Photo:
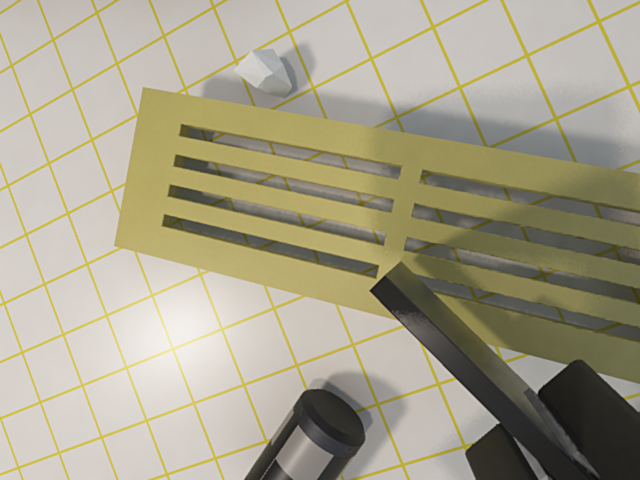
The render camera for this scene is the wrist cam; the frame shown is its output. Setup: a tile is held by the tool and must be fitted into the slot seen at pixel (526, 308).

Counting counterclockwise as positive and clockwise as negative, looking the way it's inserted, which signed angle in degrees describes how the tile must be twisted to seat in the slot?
32°
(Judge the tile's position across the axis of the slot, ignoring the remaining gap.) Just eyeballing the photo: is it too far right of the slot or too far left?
It's too far left.
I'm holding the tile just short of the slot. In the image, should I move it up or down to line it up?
up
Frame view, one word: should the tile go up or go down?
up
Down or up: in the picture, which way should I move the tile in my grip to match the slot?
up
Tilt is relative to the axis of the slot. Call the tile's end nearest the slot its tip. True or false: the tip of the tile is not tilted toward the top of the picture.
True
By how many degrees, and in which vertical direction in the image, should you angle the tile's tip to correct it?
2° up
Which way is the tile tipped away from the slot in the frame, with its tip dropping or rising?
dropping
